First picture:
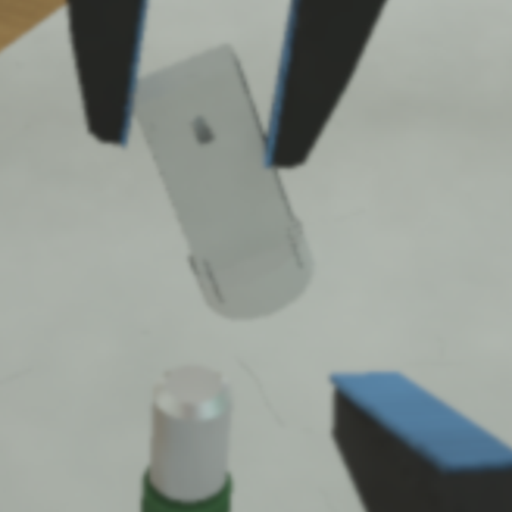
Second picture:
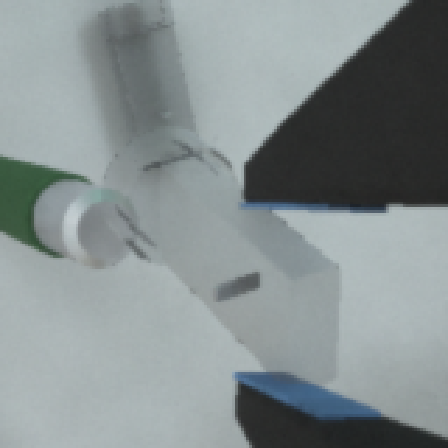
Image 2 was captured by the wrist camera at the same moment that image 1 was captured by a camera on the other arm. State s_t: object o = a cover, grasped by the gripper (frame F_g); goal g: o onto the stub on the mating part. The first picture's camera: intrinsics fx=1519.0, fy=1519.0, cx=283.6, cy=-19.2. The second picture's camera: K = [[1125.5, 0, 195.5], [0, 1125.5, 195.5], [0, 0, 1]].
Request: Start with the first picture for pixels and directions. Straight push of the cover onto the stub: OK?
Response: Not yet. Swing the cover's tail end 19° right and 7° away from the camera, pivoting on its leading end. Shift the cover 9.9 mm left. Then push it straight on.
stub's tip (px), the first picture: (193, 384)
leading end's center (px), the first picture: (258, 278)
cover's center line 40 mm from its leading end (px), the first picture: (189, 96)
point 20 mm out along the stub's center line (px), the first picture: (199, 292)
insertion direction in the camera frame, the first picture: [-0.08, 0.90, 0.43]
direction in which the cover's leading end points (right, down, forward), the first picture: [0.26, 0.82, 0.52]
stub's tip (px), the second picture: (105, 229)
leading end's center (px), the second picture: (158, 184)
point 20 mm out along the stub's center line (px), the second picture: (147, 245)
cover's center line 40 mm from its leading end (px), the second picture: (295, 315)
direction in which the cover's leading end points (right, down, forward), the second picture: [-0.46, -0.42, 0.78]
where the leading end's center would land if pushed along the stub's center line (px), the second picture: (106, 173)
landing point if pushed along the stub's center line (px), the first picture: (249, 386)
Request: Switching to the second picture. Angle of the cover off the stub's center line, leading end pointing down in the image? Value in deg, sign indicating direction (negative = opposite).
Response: -17
